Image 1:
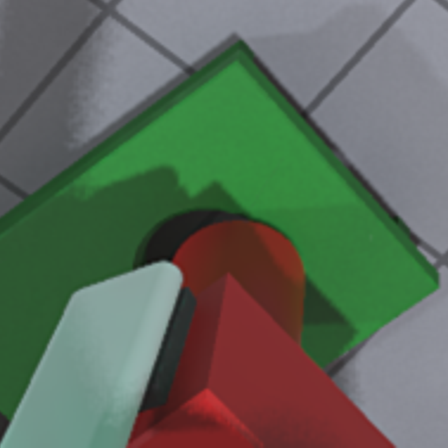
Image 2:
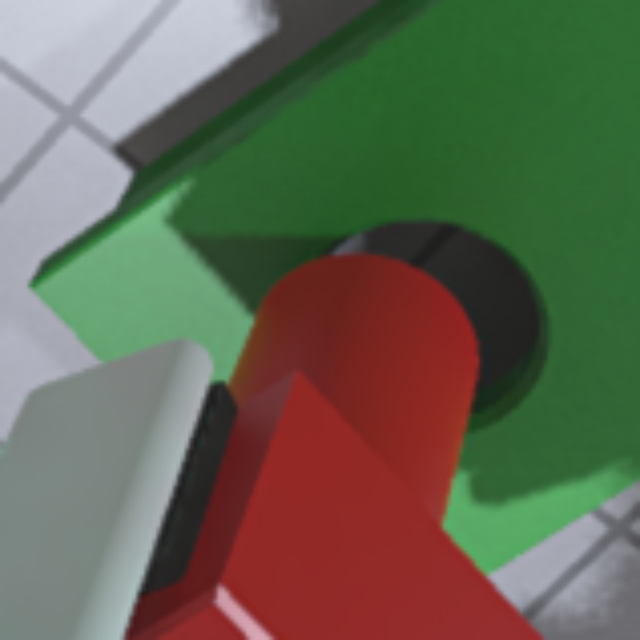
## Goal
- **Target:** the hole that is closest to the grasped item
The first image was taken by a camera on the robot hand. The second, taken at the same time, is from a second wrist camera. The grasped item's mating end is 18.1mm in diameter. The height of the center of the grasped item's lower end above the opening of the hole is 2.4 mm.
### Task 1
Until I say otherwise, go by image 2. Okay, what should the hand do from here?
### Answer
Move the grasped item 0.0039 m right and 0.0015 m closer to the camera. Then slide it straight in.
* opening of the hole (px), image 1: (209, 274)
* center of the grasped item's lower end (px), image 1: (237, 280)
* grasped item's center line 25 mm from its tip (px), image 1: (215, 411)
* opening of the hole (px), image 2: (421, 330)
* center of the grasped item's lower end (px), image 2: (364, 353)
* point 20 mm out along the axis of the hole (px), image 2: (381, 504)
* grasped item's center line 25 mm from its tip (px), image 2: (289, 590)
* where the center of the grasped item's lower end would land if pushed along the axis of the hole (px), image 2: (369, 335)
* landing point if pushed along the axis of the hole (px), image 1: (239, 270)

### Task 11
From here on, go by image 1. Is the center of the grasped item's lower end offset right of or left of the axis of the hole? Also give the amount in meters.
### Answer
right, 0.0039 m
